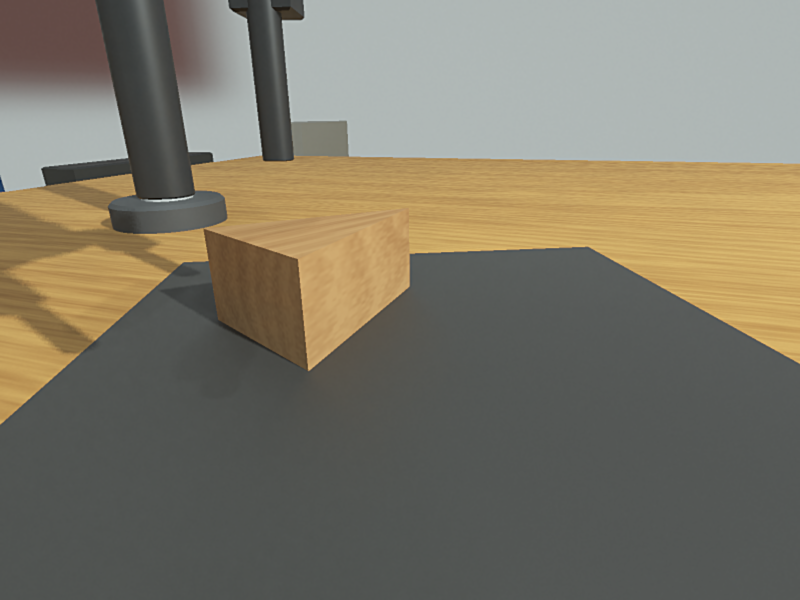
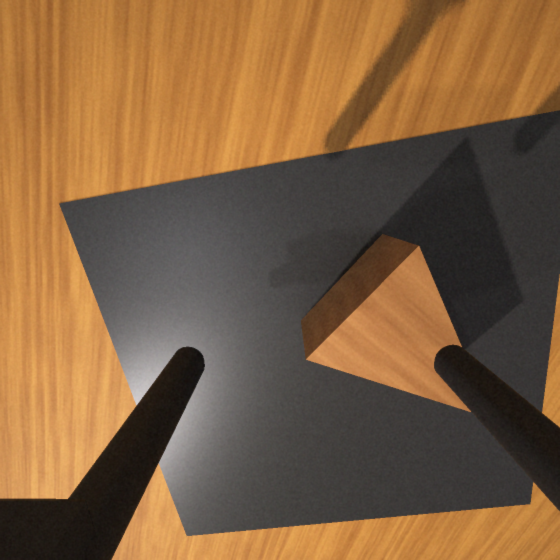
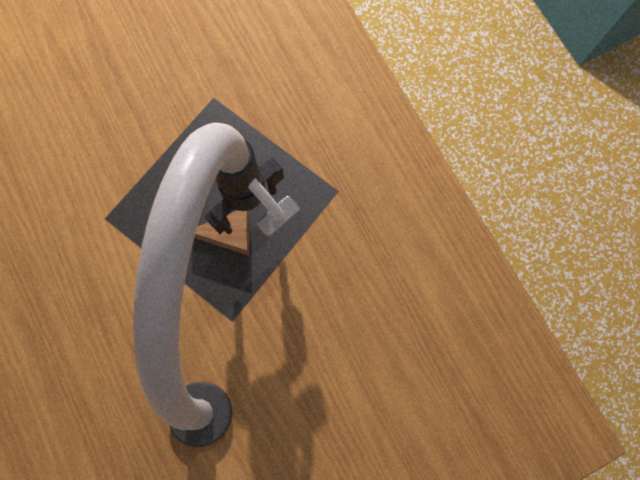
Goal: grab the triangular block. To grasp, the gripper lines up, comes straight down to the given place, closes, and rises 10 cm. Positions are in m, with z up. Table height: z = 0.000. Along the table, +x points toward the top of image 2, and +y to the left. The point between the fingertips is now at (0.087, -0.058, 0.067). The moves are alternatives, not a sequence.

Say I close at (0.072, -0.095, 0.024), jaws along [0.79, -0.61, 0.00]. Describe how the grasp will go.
It's held firmly, and lifts cleanly.

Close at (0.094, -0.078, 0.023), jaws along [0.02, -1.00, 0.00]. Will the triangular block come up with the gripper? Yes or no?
No

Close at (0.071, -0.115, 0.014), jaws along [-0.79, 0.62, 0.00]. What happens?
It's held firmly, and lifts cleanly.

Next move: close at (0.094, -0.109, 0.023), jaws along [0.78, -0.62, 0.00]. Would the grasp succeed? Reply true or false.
false

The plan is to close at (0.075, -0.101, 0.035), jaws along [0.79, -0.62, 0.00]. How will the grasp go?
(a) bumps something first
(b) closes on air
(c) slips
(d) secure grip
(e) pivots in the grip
d

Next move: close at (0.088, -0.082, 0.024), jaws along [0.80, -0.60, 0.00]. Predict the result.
It's held firmly, and lifts cleanly.

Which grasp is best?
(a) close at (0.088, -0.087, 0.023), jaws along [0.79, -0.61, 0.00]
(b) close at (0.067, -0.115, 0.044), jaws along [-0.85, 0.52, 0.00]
(a)

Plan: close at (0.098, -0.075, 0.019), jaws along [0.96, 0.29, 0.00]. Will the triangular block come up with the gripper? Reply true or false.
false

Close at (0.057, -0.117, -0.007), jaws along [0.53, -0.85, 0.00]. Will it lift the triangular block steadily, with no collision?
No.

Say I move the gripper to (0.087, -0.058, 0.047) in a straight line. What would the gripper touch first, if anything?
Nothing

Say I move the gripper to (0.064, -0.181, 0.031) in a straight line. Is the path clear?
No.
